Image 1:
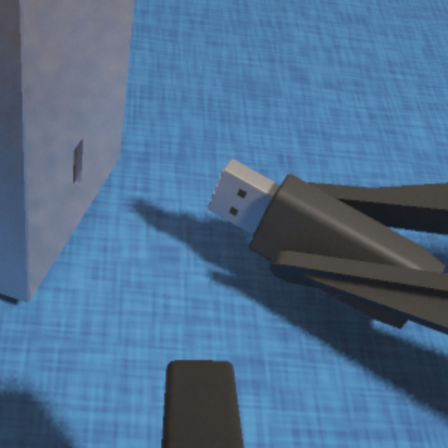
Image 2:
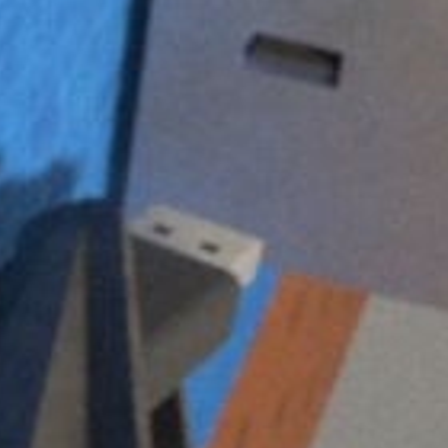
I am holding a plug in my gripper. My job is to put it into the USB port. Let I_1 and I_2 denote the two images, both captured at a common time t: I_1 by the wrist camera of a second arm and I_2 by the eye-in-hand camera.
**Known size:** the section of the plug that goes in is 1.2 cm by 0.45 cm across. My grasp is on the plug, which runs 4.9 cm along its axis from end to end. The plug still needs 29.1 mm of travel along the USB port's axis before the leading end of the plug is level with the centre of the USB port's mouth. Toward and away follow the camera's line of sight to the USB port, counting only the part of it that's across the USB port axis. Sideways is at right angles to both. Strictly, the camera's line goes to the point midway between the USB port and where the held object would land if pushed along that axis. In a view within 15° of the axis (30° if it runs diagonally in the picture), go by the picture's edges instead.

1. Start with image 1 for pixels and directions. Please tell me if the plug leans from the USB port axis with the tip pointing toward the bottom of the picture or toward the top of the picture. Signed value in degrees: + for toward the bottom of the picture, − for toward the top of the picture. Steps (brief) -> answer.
Tip at (218, 183)
30 mm back along its center line: (341, 252)
If it were straight, that would be at (353, 226)
The difference has a component of 28.8 px toward the bottom of the picture
At about 4.84 px/mm, that's 28.8 / 4.84 = 6.0 mm
Its rear end leans asin(6.0 / 30) = 12° that way, so its tip points toward the top of the picture
Answer: -12
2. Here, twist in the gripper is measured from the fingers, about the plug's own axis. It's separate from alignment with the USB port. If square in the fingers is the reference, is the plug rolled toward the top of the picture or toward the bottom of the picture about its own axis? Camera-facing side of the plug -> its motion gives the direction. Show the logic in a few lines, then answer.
Across its tip, its midline runs from (210, 203) to (227, 162)
Square in the fingers, that would run from (215, 195) to (221, 171)
So it's rolled about 26° toward the top of the picture
Answer: up
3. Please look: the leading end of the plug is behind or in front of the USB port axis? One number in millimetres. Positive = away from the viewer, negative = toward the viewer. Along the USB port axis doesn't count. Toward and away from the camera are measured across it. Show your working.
Image 1: tip at (218, 183), USB port at (77, 167)
Image 2: tip at (205, 240), USB port at (290, 59)
Let g be the gap along the axis, d the offset away from image 1's camera, and s the offset downward in image 1
s ≈ -5.6 mm
In image 1 it looks 29.6 mm out along the axis: 0.96 g + 0.28 d = 29.6
In image 2 it looks 20.4 mm out along the axis: 0.46 g + 0.84 d - 0.27 s = 20.4
Solving: g = 28.9 mm, d = 6.7 mm
Answer: 6.7
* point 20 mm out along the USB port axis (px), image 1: (166, 195)
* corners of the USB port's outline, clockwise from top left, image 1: (83, 136), (81, 183), (72, 197), (74, 149)
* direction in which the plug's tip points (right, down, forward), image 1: [-0.86, -0.50, 0.07]
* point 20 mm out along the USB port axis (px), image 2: (241, 132)
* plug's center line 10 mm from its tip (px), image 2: (162, 273)
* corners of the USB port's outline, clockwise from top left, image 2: (242, 28), (344, 53), (337, 90), (236, 65)
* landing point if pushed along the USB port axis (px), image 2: (281, 122)
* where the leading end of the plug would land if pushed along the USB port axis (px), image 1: (92, 144)
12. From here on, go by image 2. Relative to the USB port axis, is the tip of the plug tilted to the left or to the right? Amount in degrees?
right, 11°
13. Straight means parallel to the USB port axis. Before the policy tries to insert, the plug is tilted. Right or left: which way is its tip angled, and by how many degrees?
Right, 11 degrees
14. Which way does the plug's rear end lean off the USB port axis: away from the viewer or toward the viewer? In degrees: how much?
toward, 4°
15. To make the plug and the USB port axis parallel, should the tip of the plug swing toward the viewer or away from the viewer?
toward
